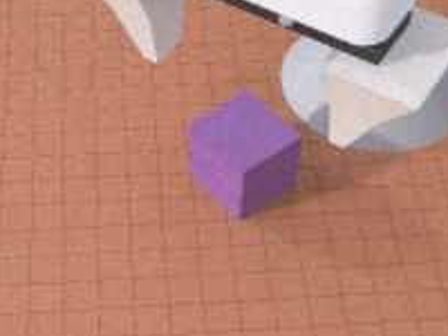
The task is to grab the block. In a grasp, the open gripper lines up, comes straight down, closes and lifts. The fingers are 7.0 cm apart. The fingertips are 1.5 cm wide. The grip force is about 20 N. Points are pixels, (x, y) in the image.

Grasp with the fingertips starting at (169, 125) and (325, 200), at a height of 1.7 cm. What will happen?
It's held firmly, and lifts cleanly.
